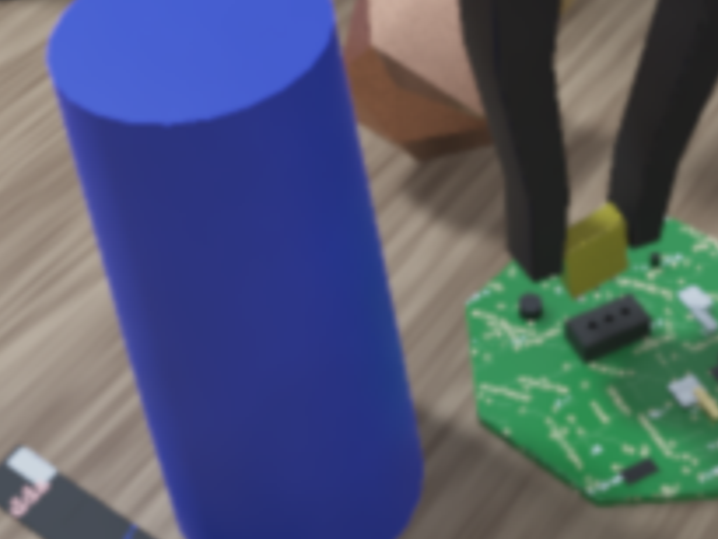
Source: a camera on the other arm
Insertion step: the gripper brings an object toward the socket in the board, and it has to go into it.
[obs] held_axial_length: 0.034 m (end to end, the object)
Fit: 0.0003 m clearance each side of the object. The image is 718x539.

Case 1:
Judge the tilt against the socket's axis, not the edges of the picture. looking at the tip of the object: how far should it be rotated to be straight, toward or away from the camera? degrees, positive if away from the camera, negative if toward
-16°
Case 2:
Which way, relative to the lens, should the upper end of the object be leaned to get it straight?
Away from the lens
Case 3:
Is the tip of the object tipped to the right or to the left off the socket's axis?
right
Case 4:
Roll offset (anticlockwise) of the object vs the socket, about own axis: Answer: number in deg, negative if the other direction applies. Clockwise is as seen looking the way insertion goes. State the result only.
0
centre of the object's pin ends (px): [596, 288]
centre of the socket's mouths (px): [608, 318]
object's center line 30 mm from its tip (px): [588, 235]
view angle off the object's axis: 25 deg
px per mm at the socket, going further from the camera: 2.9
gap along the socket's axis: 0.0098 m
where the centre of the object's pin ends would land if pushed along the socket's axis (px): [594, 312]
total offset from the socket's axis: 0.0041 m
